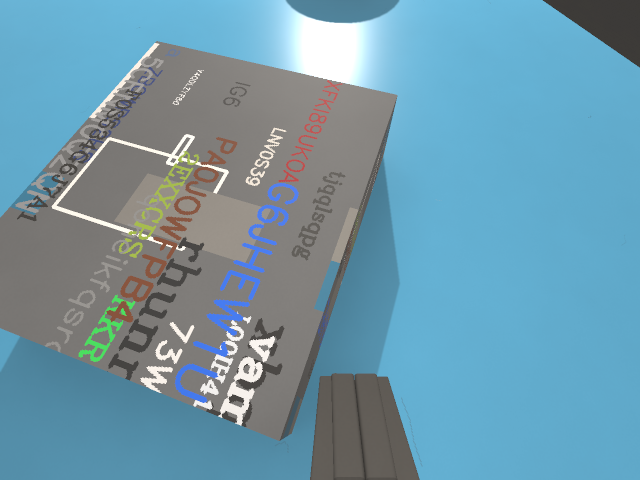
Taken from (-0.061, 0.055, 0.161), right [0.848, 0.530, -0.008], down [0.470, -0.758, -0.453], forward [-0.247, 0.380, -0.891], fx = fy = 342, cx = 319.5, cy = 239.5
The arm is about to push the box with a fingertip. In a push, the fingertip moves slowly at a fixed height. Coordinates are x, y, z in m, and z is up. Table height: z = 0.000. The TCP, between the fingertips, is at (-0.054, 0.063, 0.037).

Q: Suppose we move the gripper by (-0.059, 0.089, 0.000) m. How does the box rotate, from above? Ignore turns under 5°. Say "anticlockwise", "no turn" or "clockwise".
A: anticlockwise
